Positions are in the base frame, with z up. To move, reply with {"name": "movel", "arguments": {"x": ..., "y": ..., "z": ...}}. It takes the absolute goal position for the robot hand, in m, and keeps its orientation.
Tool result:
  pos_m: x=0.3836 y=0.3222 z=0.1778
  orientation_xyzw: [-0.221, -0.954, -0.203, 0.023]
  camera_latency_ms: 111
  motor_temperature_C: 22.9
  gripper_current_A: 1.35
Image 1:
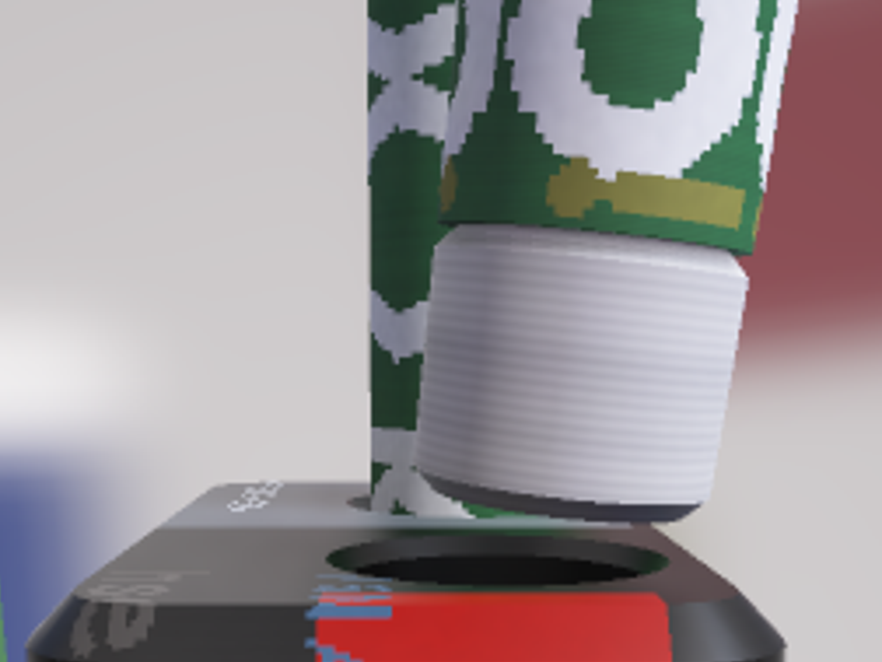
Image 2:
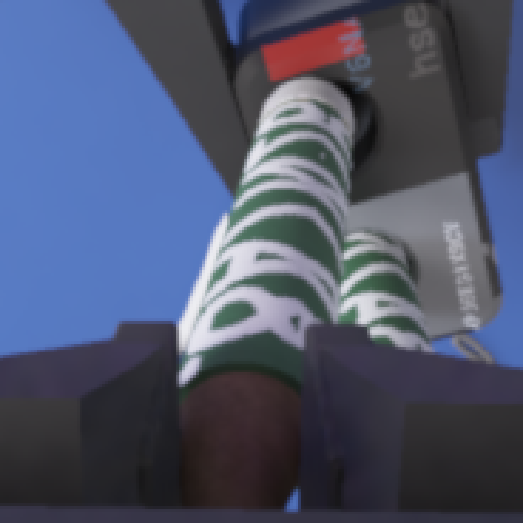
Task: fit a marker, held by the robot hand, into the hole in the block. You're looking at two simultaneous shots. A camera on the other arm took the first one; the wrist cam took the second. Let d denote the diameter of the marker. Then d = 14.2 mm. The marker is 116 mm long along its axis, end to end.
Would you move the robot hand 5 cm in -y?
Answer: {"name": "movel", "arguments": {"x": 0.3836, "y": 0.2722, "z": 0.1778}}
